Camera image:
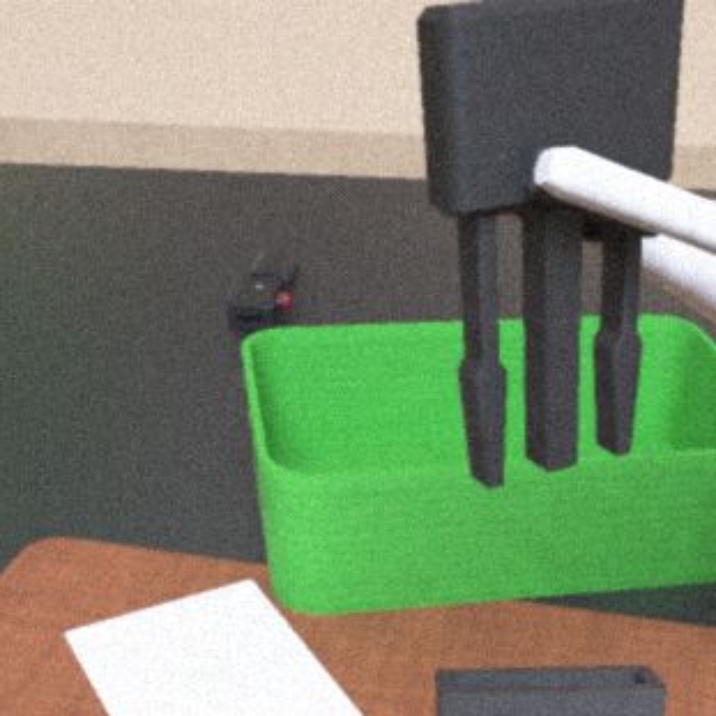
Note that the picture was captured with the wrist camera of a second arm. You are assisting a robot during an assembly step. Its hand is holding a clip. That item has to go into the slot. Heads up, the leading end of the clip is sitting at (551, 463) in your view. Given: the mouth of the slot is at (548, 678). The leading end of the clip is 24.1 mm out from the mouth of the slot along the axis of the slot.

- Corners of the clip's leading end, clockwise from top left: (469, 474), (609, 440), (632, 453), (488, 489)
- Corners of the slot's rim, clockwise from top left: (451, 673), (636, 669), (648, 683), (454, 688)
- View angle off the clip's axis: 69°
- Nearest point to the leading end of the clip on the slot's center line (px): (555, 474)
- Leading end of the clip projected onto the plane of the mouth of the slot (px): (544, 649)

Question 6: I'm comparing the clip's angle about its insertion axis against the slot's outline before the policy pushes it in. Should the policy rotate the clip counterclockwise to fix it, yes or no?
No.

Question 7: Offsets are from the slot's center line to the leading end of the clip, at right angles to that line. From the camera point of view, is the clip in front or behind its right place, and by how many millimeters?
Behind, 14 mm

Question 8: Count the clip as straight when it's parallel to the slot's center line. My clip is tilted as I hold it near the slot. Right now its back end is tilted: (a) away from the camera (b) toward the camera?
b

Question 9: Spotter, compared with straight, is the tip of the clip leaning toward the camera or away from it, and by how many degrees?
Away from the camera, 17°

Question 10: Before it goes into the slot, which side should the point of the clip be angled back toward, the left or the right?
It should be angled back toward the left.
